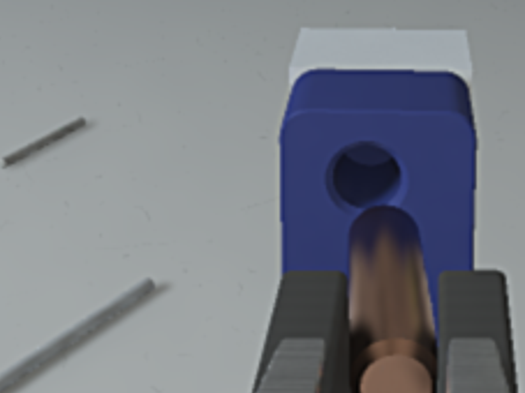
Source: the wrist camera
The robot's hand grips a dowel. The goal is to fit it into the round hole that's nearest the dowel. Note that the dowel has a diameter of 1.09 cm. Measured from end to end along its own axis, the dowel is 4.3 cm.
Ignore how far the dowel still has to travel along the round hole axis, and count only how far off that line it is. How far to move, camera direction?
4 mm toward the camera.
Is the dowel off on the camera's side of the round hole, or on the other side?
the other side
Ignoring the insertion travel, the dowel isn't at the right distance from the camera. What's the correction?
Bring it closer to the camera.
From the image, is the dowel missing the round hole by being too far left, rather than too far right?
No
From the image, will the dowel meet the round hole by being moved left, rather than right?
Yes
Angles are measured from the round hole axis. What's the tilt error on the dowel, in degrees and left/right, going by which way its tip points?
3° left
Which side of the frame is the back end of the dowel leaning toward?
Right
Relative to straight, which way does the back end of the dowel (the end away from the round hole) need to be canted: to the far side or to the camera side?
Far side
